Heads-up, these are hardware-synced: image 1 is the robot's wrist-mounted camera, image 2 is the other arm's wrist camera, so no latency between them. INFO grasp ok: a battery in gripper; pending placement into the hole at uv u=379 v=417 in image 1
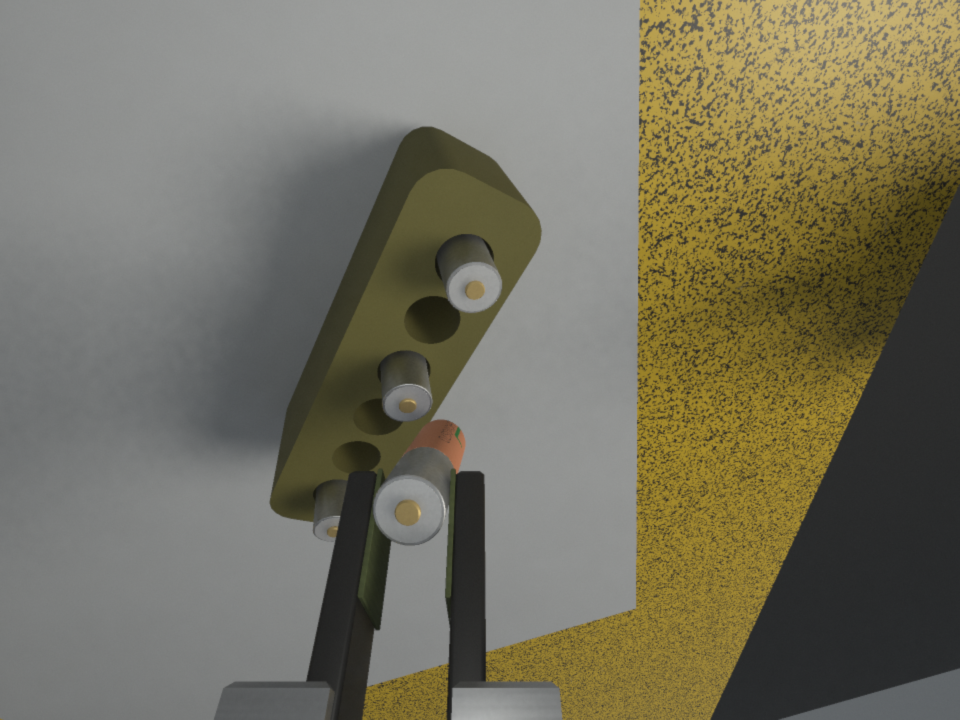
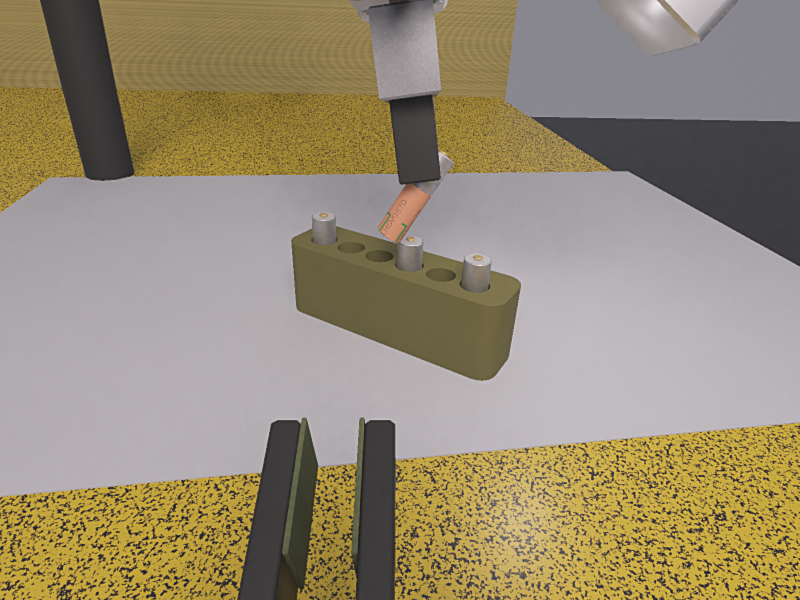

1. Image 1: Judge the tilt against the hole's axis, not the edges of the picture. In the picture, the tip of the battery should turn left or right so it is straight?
left
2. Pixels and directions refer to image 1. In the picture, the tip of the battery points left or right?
right
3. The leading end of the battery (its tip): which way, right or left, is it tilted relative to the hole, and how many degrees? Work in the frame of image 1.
Right, 12°
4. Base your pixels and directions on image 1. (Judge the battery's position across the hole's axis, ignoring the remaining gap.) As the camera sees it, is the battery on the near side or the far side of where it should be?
the near side
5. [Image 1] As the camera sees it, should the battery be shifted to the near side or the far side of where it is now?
the far side
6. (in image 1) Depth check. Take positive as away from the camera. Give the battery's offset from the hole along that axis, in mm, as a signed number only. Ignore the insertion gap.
-6
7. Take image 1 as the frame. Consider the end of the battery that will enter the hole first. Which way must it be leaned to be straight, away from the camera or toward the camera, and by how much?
Toward the camera, 32°
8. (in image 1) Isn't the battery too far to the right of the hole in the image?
Yes
